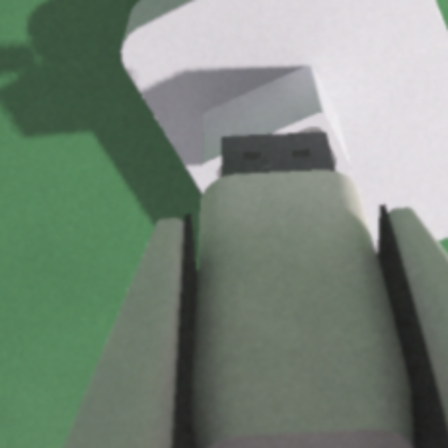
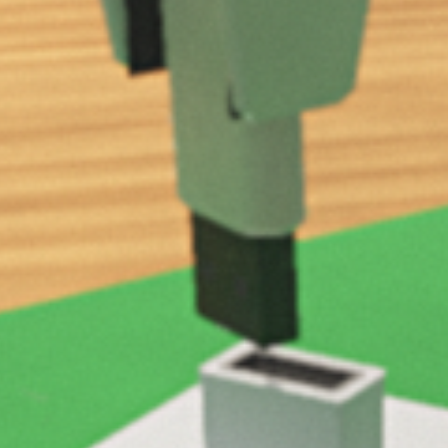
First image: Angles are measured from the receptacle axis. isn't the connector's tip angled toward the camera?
no
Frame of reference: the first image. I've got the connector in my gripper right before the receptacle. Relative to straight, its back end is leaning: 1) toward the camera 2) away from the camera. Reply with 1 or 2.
1
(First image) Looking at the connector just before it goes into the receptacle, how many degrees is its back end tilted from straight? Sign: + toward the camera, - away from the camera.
+2°
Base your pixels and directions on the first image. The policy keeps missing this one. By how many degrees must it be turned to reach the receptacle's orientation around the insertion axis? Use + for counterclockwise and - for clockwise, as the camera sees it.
23°
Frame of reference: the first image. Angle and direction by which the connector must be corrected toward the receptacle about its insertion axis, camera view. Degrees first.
23° counterclockwise
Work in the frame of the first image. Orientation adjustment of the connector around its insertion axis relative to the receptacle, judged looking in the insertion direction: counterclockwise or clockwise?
counterclockwise
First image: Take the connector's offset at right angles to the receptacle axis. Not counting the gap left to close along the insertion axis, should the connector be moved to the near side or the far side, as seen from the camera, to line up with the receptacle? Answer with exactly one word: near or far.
far
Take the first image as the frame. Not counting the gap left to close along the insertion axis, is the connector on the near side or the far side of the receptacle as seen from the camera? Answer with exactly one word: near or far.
near
